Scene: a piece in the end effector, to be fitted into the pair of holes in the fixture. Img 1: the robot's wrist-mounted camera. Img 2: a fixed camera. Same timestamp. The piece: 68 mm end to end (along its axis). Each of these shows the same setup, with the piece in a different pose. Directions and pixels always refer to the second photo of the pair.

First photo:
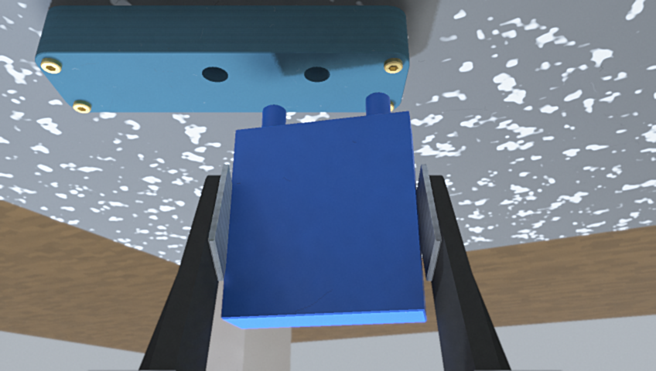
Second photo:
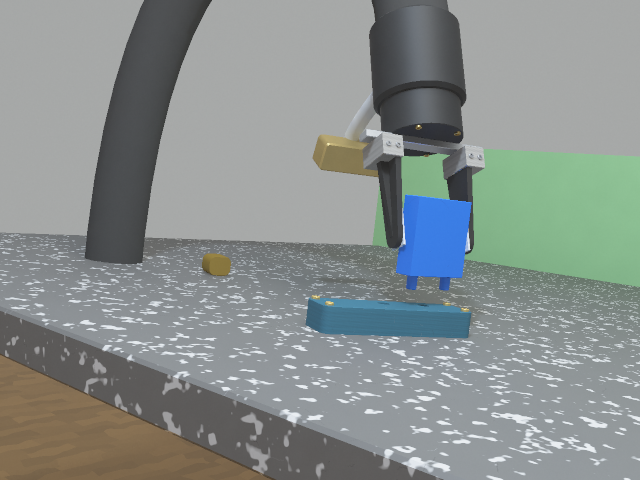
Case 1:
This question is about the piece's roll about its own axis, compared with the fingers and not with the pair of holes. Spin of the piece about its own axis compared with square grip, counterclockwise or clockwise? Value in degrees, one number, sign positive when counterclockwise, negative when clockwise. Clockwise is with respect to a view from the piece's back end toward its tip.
+12
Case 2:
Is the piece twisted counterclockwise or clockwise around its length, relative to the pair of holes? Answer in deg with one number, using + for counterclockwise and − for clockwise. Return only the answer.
+12
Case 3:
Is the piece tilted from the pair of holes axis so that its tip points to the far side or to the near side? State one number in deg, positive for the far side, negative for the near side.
0
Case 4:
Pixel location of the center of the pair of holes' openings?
(403,304)
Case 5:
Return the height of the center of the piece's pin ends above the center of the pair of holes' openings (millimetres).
12

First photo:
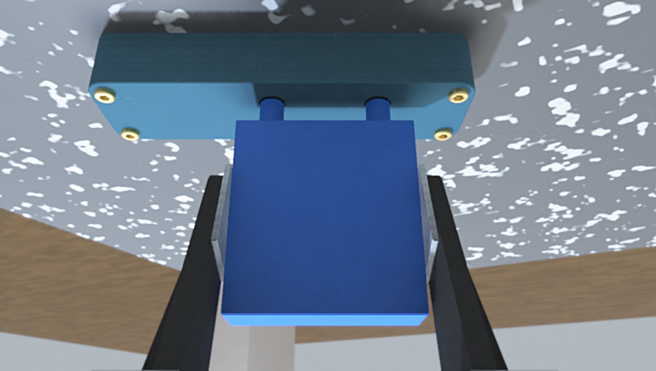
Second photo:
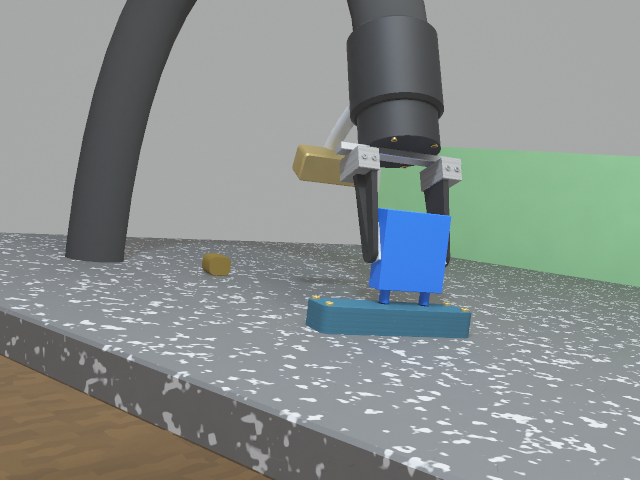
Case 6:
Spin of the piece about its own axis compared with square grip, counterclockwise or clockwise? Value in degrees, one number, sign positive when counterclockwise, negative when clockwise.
0
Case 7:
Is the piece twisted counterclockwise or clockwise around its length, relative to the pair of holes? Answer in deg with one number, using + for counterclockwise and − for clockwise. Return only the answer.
0
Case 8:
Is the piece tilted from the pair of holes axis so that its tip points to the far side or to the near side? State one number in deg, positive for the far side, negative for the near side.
0
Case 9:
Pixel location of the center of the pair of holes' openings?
(403,304)
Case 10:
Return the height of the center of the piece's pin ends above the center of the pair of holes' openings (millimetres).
0

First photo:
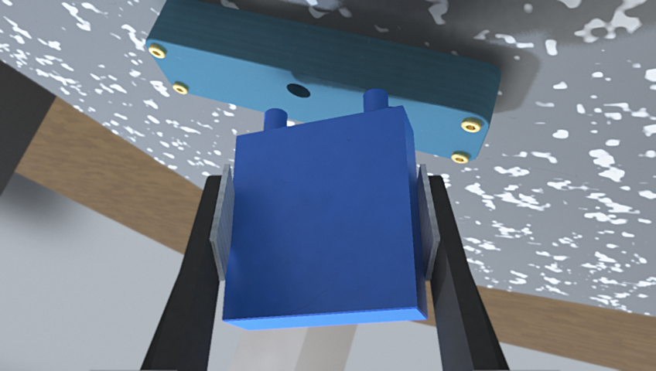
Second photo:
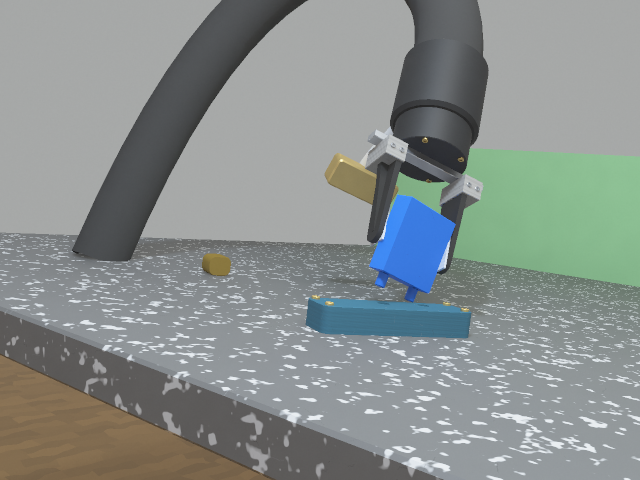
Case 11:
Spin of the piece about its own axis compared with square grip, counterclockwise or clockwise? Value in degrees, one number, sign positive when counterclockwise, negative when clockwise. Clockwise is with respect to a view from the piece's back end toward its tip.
+19
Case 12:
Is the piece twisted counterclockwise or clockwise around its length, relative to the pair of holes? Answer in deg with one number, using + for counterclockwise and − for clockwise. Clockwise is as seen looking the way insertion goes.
+15
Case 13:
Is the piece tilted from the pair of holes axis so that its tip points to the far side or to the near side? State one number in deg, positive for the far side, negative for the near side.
-12
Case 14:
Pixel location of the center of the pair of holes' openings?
(403,304)
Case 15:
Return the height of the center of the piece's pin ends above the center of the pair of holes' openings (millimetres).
6
